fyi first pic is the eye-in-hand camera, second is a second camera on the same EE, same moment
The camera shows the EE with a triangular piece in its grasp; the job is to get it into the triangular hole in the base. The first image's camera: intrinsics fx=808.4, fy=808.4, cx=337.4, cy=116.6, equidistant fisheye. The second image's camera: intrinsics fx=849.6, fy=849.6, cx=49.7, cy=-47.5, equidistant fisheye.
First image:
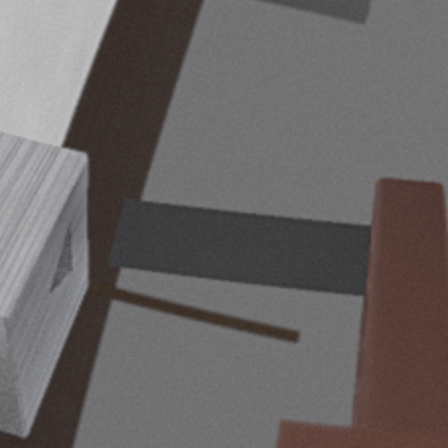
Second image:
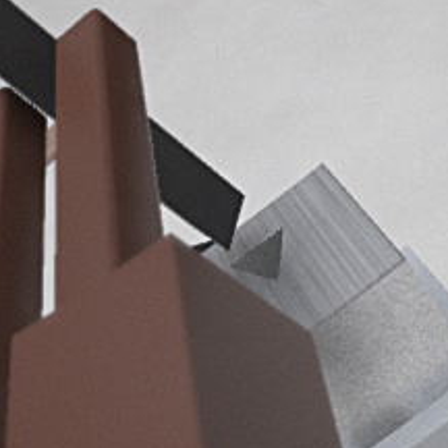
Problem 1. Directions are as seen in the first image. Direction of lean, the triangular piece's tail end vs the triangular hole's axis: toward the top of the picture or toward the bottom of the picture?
Up

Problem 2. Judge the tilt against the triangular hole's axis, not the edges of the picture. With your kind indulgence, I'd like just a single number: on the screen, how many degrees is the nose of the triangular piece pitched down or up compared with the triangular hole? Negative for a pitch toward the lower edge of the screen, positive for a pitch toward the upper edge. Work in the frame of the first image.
-6°

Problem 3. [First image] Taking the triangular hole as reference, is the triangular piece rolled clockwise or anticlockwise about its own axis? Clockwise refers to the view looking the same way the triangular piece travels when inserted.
Clockwise

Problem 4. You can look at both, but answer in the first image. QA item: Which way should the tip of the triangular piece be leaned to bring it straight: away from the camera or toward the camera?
The tip should be leaned 7° toward the camera.

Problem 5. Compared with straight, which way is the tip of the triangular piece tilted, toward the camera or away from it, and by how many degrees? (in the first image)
Away from the camera, 7°

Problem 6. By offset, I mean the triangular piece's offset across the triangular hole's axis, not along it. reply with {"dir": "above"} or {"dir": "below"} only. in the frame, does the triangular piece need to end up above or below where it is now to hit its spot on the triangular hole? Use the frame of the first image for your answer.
{"dir": "below"}

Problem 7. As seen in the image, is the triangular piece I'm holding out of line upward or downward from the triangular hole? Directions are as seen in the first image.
upward

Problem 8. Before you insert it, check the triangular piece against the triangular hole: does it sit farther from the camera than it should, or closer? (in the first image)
Farther

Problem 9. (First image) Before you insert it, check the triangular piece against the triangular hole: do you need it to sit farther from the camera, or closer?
Closer

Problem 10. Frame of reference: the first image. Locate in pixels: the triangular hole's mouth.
(64, 261)

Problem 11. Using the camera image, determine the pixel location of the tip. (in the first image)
(121, 241)

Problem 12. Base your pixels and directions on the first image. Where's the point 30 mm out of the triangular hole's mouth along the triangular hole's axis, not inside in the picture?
(258, 309)

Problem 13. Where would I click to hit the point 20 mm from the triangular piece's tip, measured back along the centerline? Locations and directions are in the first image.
(251, 258)

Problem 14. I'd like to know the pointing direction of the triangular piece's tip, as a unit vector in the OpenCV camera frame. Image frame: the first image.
[-0.99, -0.09, 0.04]

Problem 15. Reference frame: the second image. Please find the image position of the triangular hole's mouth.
(263, 257)

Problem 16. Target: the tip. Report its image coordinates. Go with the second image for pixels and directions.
(223, 225)

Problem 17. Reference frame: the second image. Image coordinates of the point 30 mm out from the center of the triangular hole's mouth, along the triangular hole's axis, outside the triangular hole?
(173, 150)

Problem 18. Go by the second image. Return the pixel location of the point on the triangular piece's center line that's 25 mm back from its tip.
(126, 150)

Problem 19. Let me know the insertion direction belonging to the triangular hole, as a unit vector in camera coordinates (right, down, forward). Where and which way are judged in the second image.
[0.60, 0.74, 0.31]

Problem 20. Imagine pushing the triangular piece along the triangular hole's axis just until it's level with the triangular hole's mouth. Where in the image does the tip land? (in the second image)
(243, 249)

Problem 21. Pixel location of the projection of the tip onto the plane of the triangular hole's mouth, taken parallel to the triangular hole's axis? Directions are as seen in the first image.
(74, 229)
